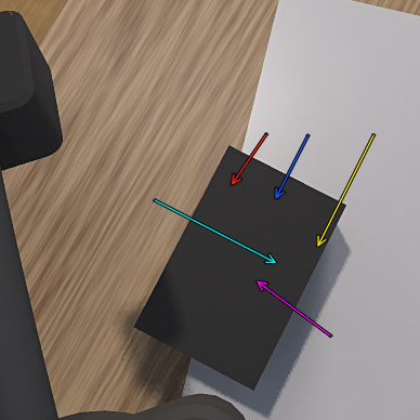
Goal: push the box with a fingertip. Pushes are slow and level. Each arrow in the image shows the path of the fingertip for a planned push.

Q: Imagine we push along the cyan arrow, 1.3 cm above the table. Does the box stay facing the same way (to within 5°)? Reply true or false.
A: false
